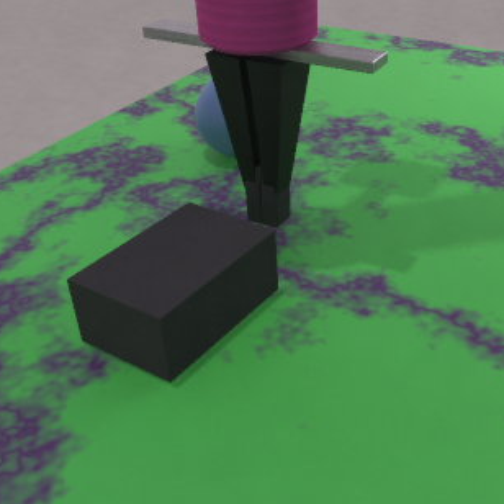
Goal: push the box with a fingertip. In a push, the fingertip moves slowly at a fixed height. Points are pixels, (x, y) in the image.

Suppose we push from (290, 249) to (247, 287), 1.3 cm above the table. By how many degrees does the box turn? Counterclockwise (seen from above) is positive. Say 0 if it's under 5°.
-14
